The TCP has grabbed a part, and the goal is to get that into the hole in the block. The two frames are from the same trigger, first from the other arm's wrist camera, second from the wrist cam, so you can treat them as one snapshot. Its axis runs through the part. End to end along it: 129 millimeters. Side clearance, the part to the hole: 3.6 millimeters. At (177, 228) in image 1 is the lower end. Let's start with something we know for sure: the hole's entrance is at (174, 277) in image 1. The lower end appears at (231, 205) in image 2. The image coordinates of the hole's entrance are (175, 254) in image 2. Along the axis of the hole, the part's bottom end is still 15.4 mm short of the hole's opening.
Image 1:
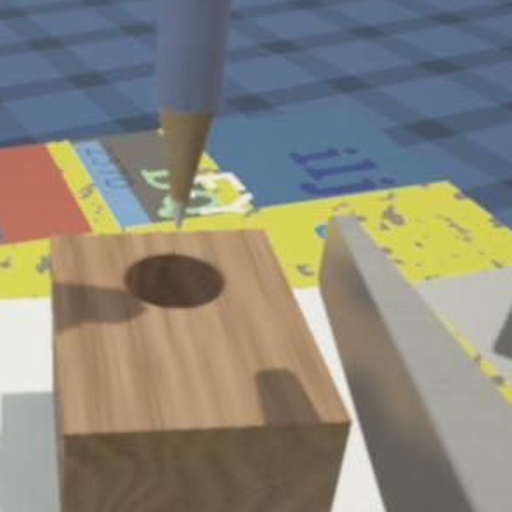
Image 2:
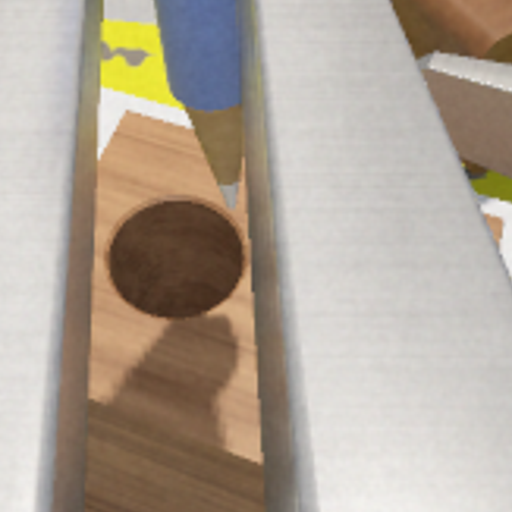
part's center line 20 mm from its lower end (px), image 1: (187, 105)
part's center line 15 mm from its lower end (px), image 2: (218, 113)
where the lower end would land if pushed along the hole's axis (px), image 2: (236, 287)

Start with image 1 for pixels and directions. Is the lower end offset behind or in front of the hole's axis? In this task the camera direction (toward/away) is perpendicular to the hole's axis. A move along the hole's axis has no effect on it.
in front

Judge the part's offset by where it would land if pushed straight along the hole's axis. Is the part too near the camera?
Yes
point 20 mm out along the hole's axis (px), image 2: (165, 148)

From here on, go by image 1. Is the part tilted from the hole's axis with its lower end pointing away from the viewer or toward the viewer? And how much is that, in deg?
5° toward

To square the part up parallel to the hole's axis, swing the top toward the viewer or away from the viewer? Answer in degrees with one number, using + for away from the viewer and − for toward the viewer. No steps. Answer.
-5
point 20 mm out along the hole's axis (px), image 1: (181, 175)
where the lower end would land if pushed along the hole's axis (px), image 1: (172, 307)

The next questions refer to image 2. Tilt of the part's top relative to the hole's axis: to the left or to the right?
left

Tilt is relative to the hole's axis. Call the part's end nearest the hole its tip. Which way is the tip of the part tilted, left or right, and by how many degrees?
Right, 4 degrees
